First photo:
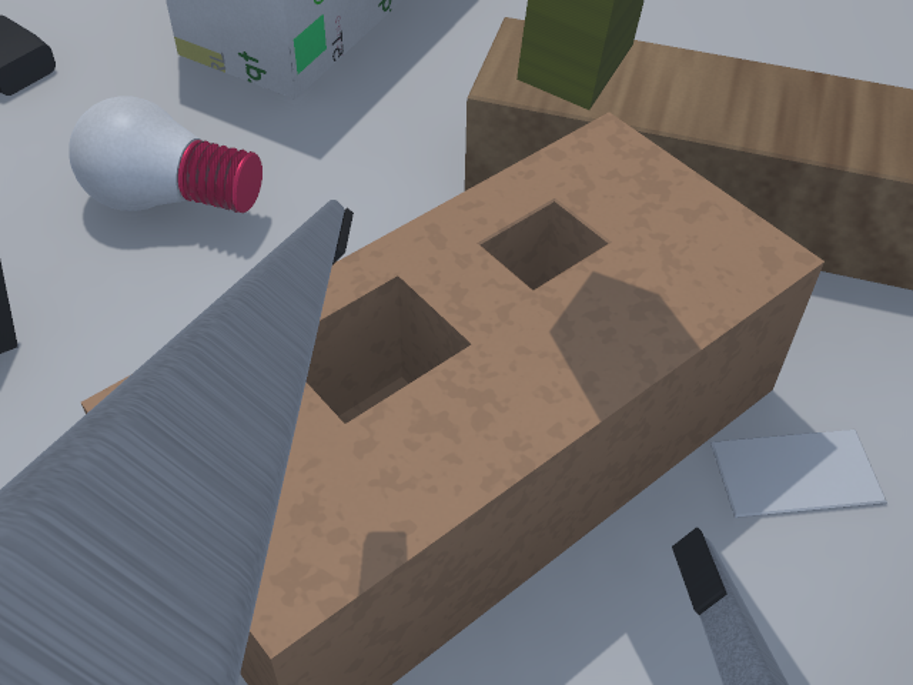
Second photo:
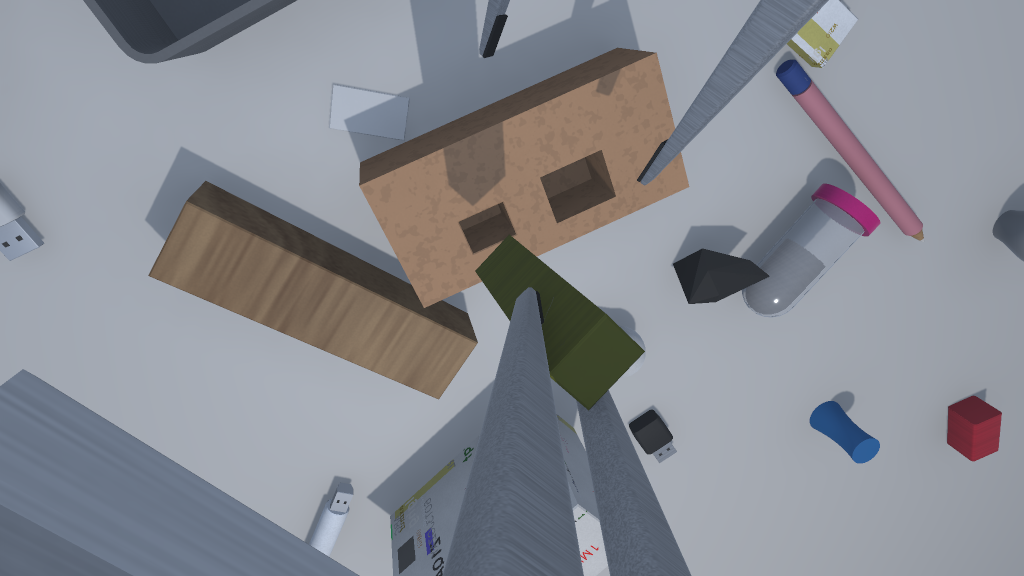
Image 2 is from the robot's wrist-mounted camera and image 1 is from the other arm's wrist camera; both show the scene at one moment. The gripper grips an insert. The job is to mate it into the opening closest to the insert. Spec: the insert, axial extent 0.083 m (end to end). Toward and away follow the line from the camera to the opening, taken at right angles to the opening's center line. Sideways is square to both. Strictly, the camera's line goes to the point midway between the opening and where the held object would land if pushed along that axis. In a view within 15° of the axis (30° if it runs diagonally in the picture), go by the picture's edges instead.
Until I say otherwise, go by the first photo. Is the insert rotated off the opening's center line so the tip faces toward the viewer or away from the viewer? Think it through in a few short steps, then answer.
If it were straight, the insert would be seen about 55° from end-on
It's seen about 47° from end-on
Its rear end leans 55 - 47 = 8° toward the viewer, so its tip points away from the viewer
Answer: Away
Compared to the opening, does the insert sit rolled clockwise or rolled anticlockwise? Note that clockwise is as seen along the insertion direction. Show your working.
Across its tip, its midline runs from (543, 50) to (607, 78)
Matched to the opening, that would run from (551, 43) to (599, 85)
So it's rolled about 22° anticlockwise
Answer: Anticlockwise
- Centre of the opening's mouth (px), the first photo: (544, 242)
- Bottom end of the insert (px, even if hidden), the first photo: (575, 64)
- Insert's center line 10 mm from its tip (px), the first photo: (585, 11)
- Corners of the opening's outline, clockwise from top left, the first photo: (479, 243), (554, 199), (608, 242), (533, 288)
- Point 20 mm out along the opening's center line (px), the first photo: (554, 154)
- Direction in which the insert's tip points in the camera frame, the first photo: [-0.05, 0.52, 0.85]
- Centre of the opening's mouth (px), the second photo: (488, 228)
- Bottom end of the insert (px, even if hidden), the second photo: (504, 264)
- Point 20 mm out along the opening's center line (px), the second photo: (498, 246)
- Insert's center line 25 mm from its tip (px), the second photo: (523, 284)
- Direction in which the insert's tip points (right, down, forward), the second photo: [-0.22, -0.27, 0.94]
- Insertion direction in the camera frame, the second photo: [-0.22, -0.41, 0.89]
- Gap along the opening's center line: 37.4 mm
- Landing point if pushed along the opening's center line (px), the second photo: (483, 227)
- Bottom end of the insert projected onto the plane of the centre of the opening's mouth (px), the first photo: (553, 243)
